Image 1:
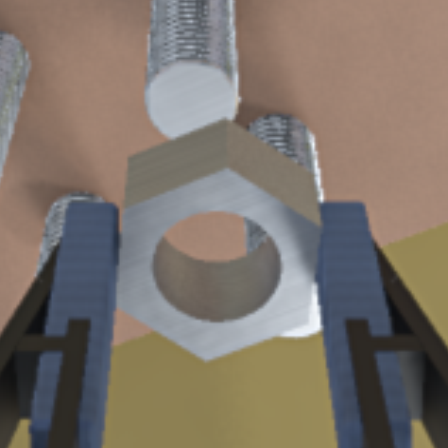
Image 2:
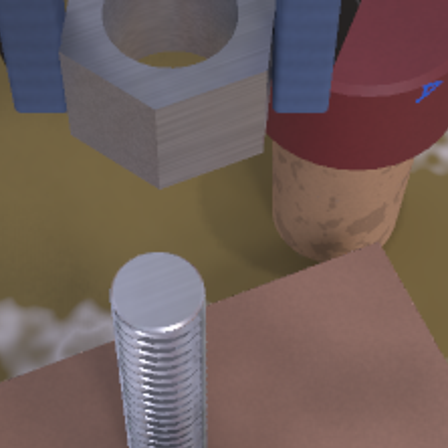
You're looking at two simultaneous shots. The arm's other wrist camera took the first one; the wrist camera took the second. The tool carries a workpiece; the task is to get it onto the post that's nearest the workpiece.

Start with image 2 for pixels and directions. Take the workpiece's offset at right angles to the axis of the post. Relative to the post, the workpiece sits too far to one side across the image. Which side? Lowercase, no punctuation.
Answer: right
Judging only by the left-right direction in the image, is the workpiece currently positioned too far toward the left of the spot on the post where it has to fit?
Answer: No
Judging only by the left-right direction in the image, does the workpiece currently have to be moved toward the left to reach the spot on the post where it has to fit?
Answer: Yes
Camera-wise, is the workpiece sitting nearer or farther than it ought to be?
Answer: farther
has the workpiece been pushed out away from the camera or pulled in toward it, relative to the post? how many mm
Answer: pushed out away from the camera, 2 mm
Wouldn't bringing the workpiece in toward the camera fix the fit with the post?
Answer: Yes
